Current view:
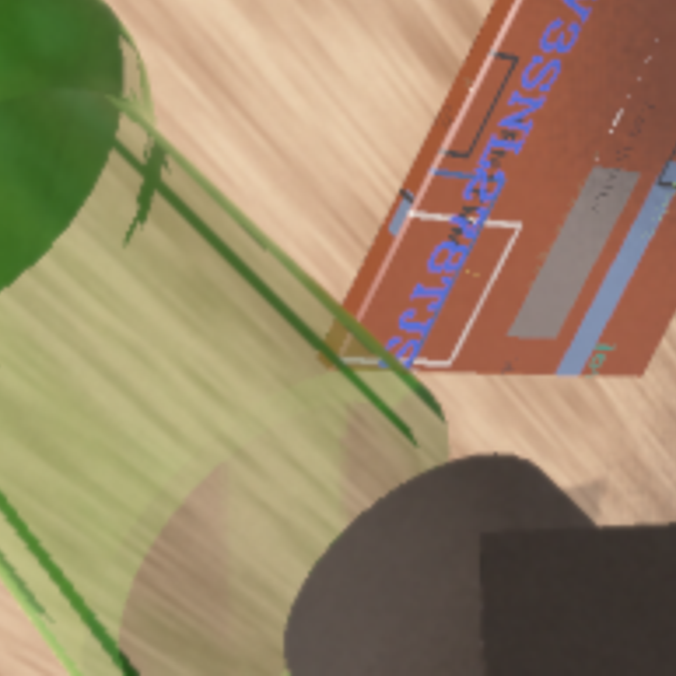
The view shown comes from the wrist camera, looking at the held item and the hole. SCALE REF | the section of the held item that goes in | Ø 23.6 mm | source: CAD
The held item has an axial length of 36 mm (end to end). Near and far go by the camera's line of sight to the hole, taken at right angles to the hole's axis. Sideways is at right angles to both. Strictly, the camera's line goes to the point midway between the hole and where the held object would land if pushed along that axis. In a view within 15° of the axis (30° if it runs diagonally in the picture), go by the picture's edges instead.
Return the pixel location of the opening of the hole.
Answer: [277, 556]

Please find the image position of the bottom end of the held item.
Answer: [424, 579]

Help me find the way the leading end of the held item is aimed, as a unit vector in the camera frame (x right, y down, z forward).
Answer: [-0.52, -0.45, 0.73]

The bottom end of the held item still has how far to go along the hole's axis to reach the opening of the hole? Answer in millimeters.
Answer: 7.5 mm

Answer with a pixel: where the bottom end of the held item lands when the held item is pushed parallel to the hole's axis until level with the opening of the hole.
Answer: [355, 506]

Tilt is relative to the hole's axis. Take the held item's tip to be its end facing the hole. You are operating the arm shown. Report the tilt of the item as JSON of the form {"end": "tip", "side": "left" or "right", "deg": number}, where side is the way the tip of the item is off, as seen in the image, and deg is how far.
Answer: {"end": "tip", "side": "right", "deg": 7}

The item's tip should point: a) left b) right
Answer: a

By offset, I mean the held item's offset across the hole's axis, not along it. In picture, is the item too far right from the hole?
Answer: Yes

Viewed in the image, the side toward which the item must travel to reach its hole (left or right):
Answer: Left

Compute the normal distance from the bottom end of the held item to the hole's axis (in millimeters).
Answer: 6.4 mm
